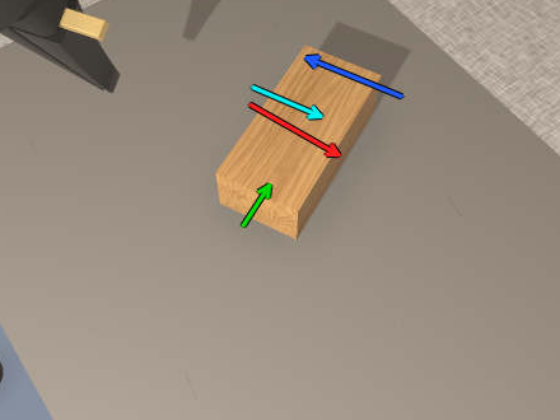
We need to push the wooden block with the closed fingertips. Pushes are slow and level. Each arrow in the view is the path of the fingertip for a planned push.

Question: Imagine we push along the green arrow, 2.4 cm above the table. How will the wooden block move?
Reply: It slides along with almost no turn.
